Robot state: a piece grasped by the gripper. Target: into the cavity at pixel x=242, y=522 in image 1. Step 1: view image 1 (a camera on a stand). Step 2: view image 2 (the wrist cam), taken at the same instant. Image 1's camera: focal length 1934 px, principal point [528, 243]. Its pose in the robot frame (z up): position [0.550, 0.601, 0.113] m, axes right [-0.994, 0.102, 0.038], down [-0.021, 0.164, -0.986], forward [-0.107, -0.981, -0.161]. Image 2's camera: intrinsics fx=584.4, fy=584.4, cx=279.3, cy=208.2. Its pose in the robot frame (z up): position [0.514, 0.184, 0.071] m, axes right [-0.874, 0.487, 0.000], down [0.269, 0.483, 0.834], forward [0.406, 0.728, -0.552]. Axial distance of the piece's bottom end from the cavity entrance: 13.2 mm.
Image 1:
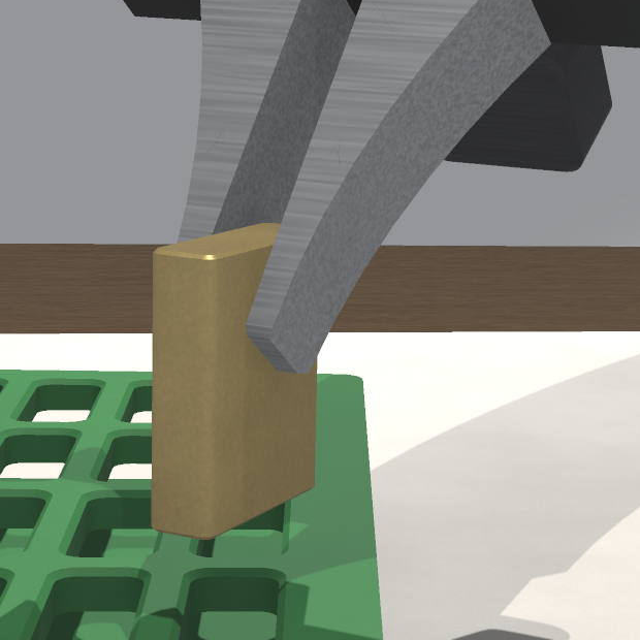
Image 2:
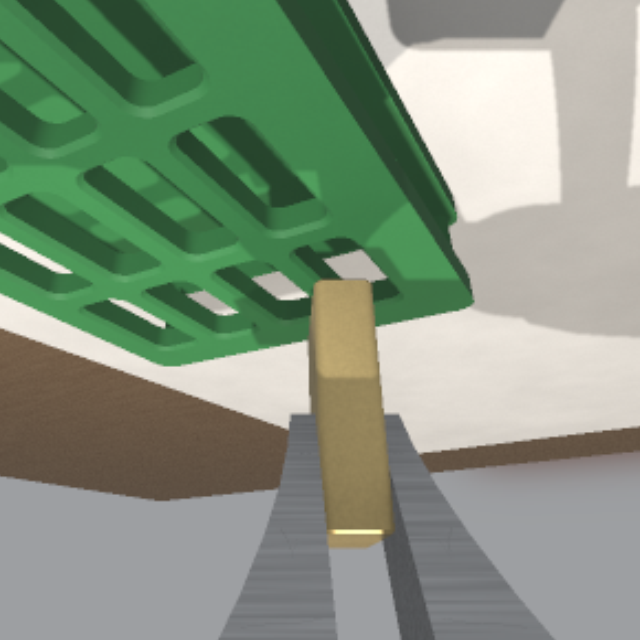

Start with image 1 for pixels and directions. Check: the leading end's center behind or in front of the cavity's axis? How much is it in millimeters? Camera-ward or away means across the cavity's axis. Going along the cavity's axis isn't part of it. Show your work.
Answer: Image 1: leading end at [236, 508], cavity at [242, 522]
Image 2: leading end at [336, 312], cavity at [257, 186]
Let g be the gap along the axis, d the offset away from image 1's camera, and s the offset to the right in image 1
s ≈ -1.1 mm
In image 1 it looks 2.3 mm out along the axis: 0.95 g + 0.3 d = 2.3
In image 2 it looks 27.6 mm out along the axis: 0.81 g - 0.48 d - 0.33 s = 27.6
Solving: g = 13.3 mm, d = -34.4 mm
So: 34.4 mm in front
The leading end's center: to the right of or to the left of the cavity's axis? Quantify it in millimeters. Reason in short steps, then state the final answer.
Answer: Leading end at [236, 508], cavity at [242, 522]
Gap along the axis ≈ 13.2 mm
Pushed straight in, it lands at [235, 586]
Its miss has a component of 6.4 px to the left
Scale that way ≈ 5.88 px/mm
Offset = 6.4 / 5.88 = 1.1 mm
So: 1.1 mm left
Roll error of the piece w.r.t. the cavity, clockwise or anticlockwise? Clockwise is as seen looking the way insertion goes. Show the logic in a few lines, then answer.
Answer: Across its leading end, its midline runs from [209, 503] to [263, 513]
Matched to the cavity, that would run from [203, 508] to [268, 508]
So it's rolled about 29° clockwise
So: clockwise
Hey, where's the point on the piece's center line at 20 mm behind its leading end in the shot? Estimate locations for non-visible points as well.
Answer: [237, 388]
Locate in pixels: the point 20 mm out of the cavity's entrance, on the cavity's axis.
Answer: [244, 414]
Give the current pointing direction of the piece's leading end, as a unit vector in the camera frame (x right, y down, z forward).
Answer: [-0.04, 0.99, 0.16]
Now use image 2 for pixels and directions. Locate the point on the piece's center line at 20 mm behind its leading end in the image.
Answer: [341, 404]
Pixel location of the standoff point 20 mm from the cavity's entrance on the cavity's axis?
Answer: [255, 279]
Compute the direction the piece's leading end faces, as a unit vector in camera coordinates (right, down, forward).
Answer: [0.00, -0.83, 0.55]
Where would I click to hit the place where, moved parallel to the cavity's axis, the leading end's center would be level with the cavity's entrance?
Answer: [333, 260]
